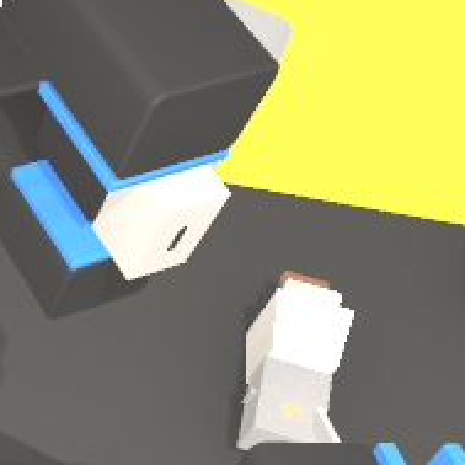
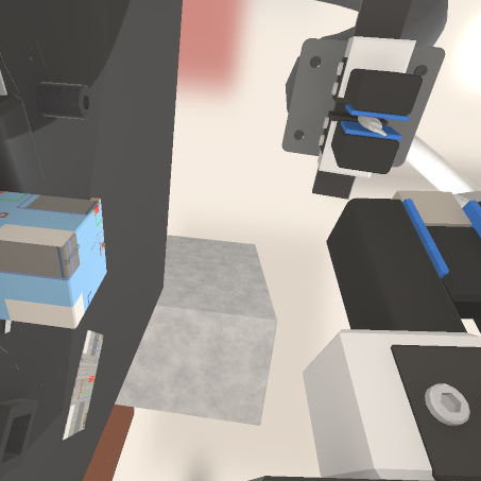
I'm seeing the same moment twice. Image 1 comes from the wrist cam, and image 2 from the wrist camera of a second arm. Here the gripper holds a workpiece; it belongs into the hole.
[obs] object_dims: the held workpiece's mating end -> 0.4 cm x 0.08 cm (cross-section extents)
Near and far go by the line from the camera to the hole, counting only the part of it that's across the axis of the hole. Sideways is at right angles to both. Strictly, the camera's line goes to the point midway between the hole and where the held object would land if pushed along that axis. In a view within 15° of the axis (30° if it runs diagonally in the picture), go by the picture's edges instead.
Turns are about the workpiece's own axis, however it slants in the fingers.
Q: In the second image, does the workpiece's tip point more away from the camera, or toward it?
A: Toward
